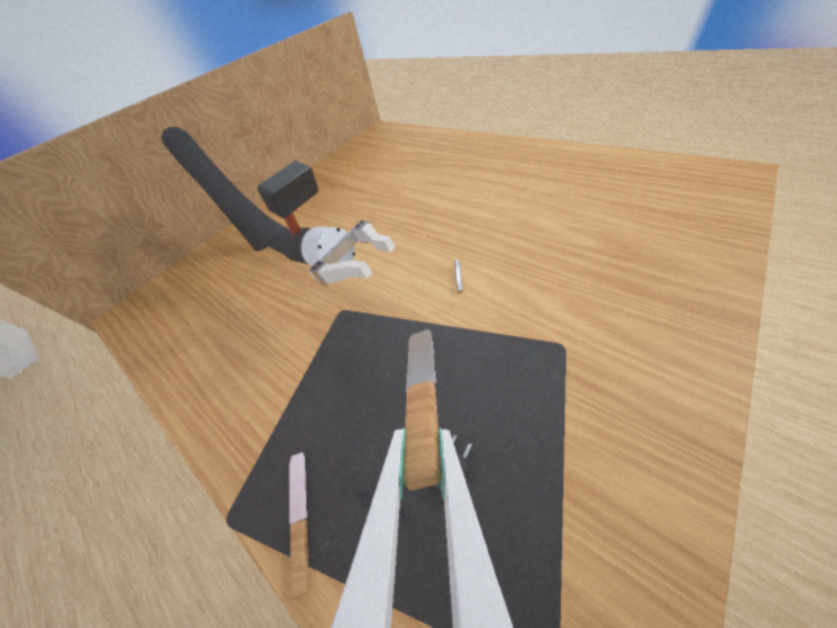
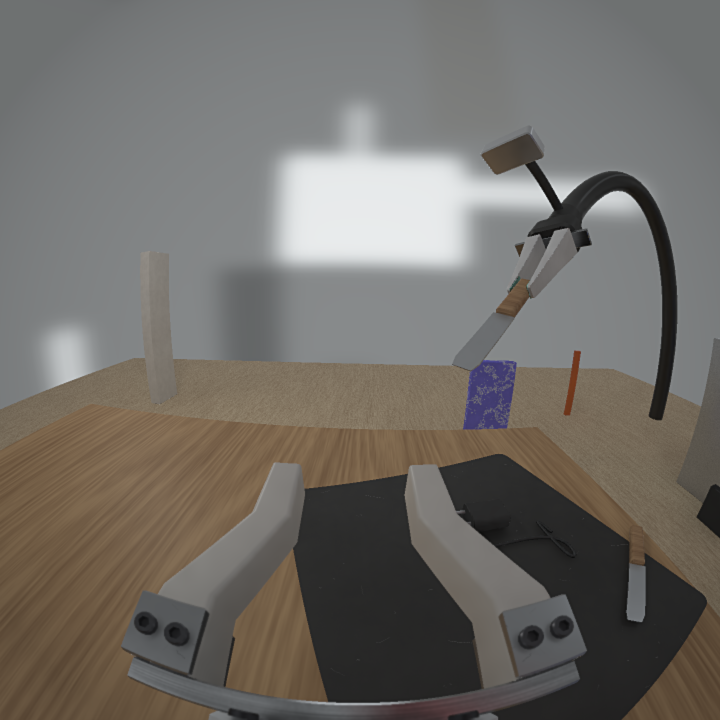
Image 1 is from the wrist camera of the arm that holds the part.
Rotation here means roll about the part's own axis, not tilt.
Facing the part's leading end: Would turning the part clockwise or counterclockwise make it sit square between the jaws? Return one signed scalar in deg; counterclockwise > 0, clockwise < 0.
+20
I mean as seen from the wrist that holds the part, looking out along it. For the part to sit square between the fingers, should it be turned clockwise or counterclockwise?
Clockwise
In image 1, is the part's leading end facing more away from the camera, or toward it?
Away
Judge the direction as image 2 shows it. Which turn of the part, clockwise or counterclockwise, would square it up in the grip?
Counterclockwise
